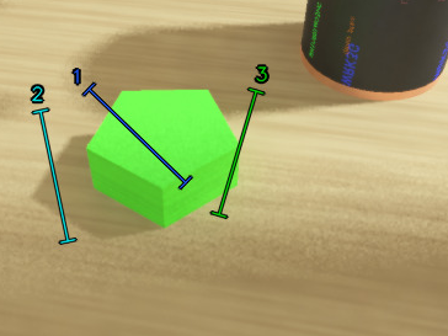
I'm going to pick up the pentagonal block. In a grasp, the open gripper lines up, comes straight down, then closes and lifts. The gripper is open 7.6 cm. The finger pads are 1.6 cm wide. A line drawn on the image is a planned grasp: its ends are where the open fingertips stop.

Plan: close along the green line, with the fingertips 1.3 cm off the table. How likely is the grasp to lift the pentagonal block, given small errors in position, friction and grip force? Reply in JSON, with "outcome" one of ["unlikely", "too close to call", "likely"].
{"outcome": "unlikely"}
